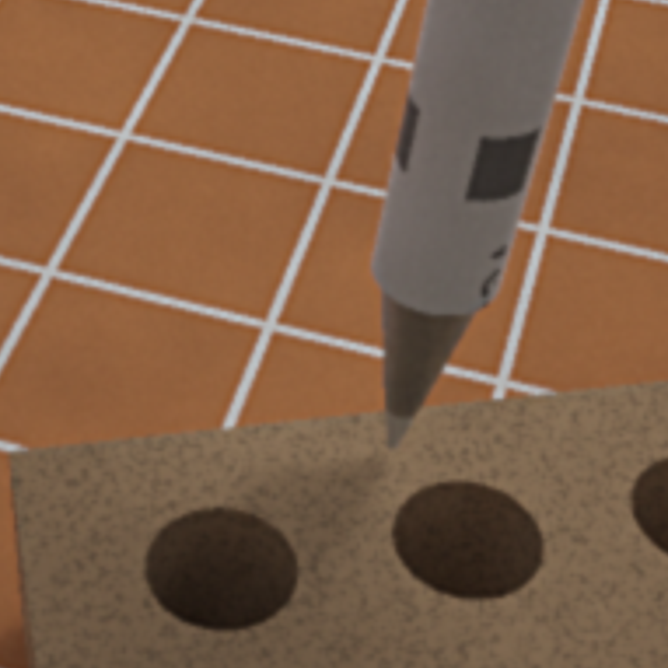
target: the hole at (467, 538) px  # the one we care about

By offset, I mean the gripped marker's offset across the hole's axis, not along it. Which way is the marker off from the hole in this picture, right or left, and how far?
Left, 12.8 mm

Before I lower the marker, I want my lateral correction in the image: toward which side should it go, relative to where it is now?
The right.

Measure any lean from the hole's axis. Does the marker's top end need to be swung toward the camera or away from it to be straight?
The top end needs to be swung toward the camera.

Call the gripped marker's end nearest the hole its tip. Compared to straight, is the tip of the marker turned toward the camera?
Yes

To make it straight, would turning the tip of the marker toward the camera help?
No

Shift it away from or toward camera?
Toward

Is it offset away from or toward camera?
Away

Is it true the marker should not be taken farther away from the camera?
Yes

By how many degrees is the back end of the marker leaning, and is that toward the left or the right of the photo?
2°, toward the right.

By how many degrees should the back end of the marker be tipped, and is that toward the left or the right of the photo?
2°, toward the left.
